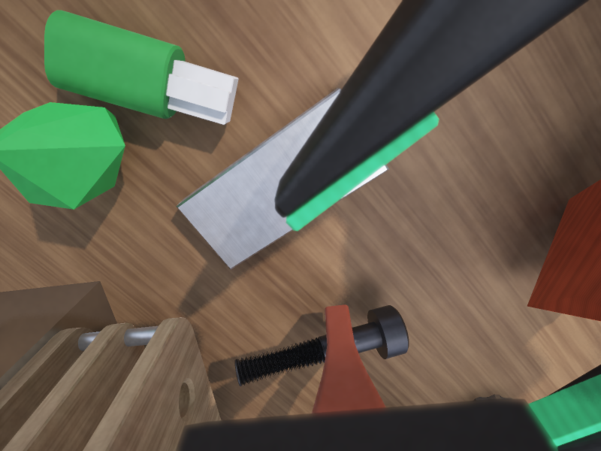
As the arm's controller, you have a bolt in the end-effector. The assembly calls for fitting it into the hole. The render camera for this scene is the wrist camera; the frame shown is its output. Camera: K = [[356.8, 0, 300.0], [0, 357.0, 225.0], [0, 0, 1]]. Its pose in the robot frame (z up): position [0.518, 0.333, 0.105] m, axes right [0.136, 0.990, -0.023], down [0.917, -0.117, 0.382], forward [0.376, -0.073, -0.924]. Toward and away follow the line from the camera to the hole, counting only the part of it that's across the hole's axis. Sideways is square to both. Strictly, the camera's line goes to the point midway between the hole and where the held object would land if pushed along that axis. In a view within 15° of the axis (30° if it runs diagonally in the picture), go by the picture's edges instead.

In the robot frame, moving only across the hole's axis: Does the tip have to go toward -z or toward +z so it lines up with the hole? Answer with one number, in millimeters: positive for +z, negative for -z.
+7.6

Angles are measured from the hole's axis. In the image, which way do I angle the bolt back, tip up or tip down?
Tip up

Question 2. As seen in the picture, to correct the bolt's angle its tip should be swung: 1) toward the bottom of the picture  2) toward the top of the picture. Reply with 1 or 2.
2

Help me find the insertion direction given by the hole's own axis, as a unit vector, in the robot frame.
[0.00, -1.00, 0.00]

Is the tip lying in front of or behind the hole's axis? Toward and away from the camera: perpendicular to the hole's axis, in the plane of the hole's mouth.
behind

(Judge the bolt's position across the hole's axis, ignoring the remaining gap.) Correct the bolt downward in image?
Yes

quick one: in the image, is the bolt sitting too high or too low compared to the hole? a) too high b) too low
a

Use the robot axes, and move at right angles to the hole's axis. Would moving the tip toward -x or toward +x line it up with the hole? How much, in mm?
+x, 0.5 mm

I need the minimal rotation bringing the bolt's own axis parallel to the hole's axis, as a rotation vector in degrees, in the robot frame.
[14, 0, -1]

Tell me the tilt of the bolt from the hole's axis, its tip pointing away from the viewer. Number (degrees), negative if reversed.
-9

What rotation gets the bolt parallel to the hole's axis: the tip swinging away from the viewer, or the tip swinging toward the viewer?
away

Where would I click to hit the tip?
(237, 373)

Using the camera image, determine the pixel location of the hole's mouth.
(187, 399)

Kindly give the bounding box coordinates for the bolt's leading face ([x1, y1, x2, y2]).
[234, 359, 240, 386]

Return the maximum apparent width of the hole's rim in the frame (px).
35 px

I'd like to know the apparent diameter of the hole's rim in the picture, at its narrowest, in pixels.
13 px

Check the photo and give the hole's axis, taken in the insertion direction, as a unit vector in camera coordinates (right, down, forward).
[-0.99, 0.12, 0.07]

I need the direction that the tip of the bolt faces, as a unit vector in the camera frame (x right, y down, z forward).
[-0.97, 0.21, -0.15]

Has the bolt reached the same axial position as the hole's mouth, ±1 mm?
no

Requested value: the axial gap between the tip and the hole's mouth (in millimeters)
12.9 mm

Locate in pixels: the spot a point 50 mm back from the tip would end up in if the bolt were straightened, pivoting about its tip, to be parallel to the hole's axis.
(409, 357)

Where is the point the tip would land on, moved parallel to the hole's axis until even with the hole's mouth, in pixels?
(194, 376)

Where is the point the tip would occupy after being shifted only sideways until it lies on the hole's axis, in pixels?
(232, 395)
